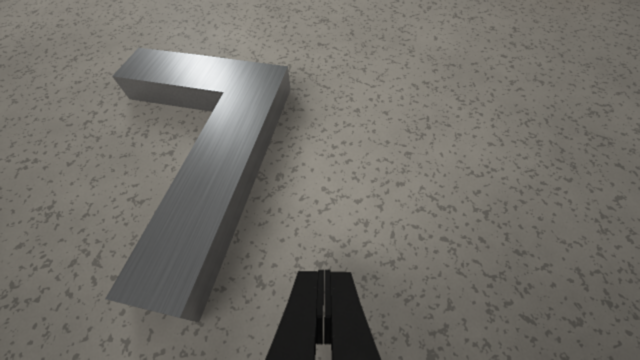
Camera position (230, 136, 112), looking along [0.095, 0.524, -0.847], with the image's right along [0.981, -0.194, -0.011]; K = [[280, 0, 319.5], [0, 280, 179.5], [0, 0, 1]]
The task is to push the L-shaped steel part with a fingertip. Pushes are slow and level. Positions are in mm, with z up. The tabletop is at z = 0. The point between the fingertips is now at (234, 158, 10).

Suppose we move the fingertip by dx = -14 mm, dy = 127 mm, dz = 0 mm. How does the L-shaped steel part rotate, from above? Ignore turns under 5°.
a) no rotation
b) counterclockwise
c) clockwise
b
